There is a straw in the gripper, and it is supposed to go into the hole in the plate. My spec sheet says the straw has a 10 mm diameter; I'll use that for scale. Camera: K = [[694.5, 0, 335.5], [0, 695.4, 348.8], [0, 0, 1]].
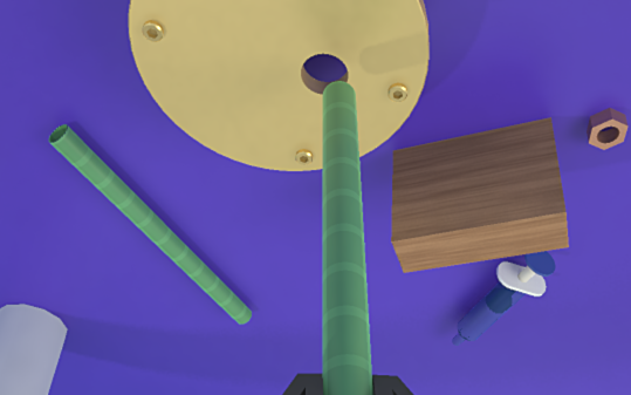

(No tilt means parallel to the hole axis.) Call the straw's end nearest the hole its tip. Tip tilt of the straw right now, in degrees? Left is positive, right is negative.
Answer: +3°
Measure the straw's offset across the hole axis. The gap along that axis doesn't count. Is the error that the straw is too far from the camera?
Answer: No
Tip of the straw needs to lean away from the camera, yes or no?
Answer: No
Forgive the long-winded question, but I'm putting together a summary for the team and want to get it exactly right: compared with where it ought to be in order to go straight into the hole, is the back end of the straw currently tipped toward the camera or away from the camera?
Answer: Toward
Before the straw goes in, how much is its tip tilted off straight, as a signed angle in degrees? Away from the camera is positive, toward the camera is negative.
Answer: +9°
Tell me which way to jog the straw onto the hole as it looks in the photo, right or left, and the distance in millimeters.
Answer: Left, 5 millimeters
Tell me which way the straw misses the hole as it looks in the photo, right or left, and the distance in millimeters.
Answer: Right, 5 millimeters
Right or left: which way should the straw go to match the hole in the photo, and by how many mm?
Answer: Left, 5 mm
